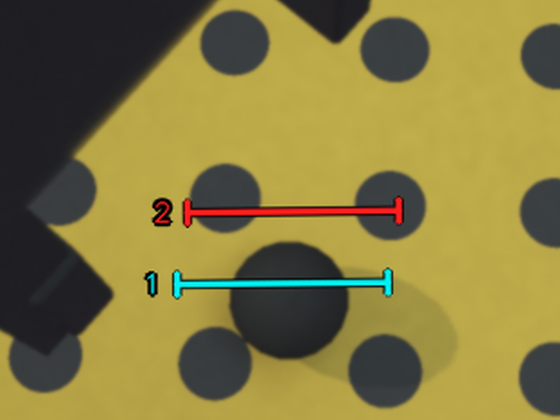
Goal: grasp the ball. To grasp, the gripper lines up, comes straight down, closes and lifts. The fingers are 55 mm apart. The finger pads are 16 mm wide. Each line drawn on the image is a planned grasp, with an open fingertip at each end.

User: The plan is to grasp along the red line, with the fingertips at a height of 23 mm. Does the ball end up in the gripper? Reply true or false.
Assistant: false
